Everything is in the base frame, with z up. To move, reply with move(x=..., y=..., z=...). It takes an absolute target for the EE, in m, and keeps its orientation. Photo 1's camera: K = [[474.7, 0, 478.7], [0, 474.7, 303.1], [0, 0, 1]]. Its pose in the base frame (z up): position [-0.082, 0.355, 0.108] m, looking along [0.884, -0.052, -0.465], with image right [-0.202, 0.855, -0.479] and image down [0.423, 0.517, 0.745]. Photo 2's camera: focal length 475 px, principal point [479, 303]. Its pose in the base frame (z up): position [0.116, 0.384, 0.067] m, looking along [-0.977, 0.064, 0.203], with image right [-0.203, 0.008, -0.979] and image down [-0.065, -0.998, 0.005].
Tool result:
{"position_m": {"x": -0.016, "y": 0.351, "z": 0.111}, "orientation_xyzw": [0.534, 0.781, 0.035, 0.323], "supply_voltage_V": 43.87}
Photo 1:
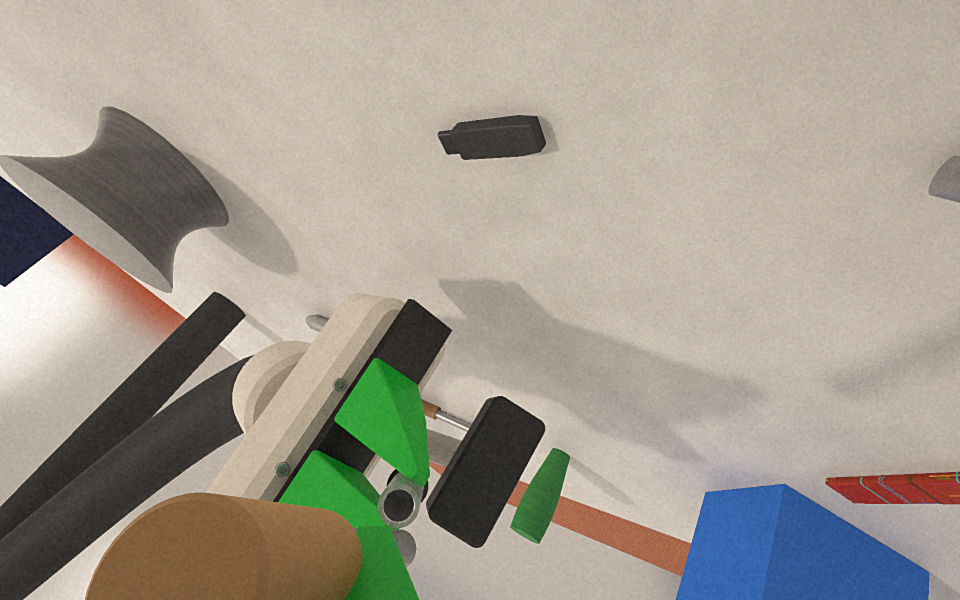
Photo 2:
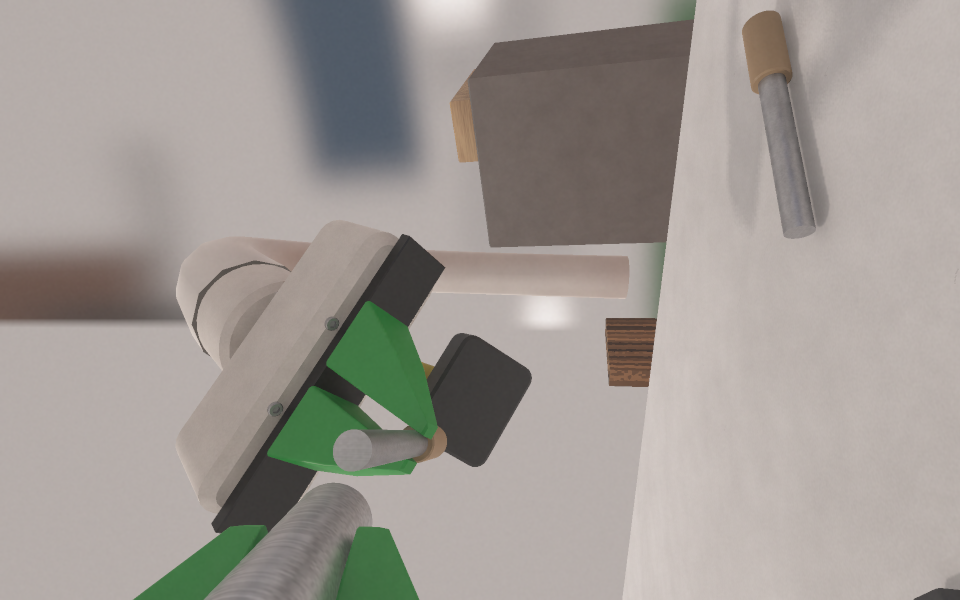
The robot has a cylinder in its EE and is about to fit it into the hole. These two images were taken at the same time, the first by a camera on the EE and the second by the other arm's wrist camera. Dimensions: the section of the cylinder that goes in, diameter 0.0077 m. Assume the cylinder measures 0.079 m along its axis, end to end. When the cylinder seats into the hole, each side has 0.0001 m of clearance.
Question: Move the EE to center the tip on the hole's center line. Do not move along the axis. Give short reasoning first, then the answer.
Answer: Now at {"x": -0.016, "y": 0.351, "z": 0.111}
Move by {"x": -0.001, "y": -0.004, "z": -0.003}
x: -0.016 - 0.001 = -0.017
y: 0.351 - 0.004 = 0.347
z: 0.111 - 0.003 = 0.108
Answer: move(x=-0.017, y=0.347, z=0.108)
